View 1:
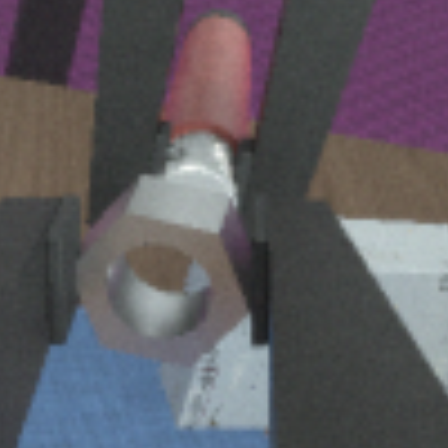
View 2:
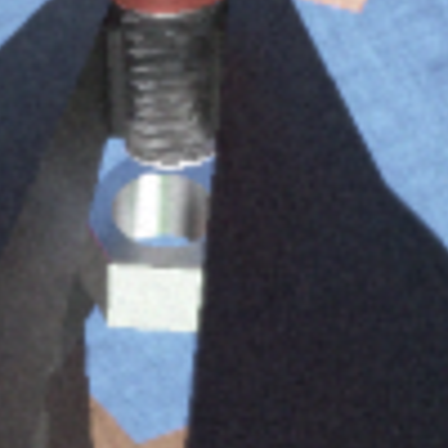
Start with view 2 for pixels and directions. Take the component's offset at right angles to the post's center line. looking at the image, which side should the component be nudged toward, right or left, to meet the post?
right

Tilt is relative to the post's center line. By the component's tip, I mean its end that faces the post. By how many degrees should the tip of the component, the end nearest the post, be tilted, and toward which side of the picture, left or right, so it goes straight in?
4.0° to the left

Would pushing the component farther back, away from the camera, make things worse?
Yes

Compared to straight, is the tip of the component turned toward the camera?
Yes

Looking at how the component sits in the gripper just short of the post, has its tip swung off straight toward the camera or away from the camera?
Its tip has swung 11.6° toward the camera.
